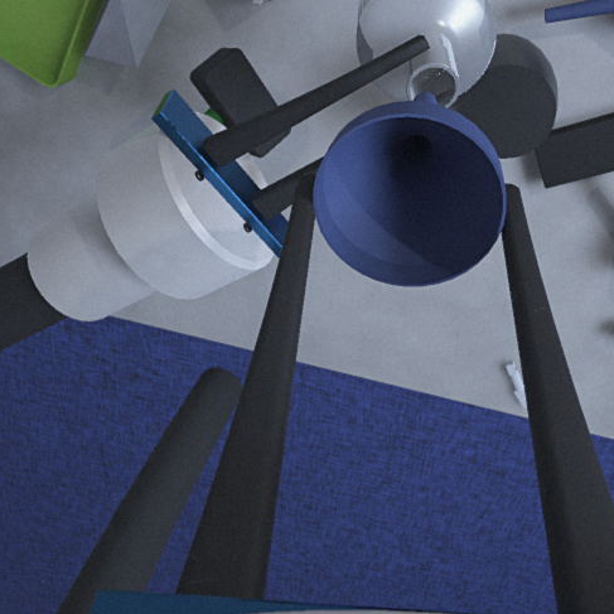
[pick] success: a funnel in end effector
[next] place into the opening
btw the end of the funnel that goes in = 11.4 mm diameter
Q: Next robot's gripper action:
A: Swing the funnel's back end 5 degrees right and 11 degrees to the far side, pivoting on its tip. Move the funnel 4 mm right. Then push it straight in.
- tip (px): x=424, y=103
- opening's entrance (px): x=432, y=89
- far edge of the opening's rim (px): x=435, y=109
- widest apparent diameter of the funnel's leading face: 24 px
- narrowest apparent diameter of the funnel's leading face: 23 px
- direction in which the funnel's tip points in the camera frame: [0.15, -0.50, 0.85]
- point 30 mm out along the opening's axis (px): x=438, y=126
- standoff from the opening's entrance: 13 mm
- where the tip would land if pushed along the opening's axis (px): x=422, y=87
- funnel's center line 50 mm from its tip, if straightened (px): x=433, y=177
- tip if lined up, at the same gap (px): x=435, y=104
